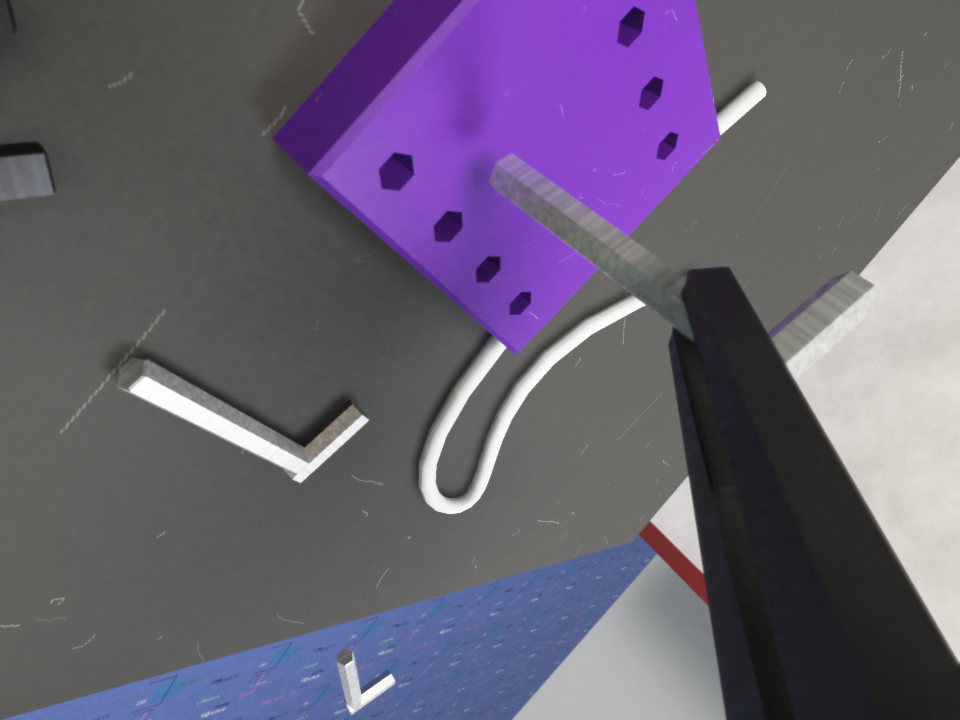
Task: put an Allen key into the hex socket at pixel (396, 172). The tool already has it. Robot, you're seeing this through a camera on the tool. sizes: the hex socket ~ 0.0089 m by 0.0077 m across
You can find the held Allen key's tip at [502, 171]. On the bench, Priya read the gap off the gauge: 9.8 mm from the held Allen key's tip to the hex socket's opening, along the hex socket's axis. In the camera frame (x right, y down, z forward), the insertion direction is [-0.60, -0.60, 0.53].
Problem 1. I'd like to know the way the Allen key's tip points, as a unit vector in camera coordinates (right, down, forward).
[-0.63, -0.62, 0.48]
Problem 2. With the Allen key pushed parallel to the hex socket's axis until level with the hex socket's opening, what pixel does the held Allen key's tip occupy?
[474, 150]
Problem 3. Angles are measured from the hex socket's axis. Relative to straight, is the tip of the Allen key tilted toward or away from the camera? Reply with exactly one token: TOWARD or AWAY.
TOWARD
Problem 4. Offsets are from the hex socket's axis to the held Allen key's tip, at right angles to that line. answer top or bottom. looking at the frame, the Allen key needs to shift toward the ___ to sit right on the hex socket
bottom
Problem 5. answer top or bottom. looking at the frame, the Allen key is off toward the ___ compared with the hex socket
top
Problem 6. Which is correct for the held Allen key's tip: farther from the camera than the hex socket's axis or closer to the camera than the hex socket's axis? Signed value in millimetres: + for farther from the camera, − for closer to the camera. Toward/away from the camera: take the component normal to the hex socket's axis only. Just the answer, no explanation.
13.8
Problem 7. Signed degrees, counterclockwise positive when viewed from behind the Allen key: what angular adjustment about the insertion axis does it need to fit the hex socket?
+23.8
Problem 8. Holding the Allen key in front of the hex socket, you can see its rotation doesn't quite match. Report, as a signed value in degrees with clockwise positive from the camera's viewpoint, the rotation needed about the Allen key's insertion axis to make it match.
-23.8 degrees
